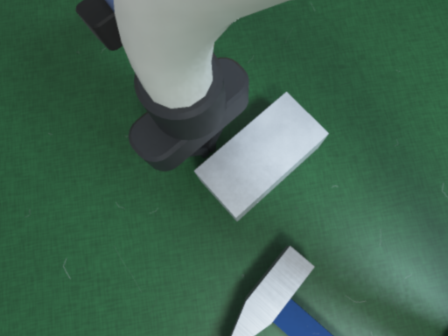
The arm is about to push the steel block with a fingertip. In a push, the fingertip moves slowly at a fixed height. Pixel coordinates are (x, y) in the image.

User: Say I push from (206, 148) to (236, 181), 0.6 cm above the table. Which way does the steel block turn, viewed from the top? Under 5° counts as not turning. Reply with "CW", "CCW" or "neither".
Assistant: CCW
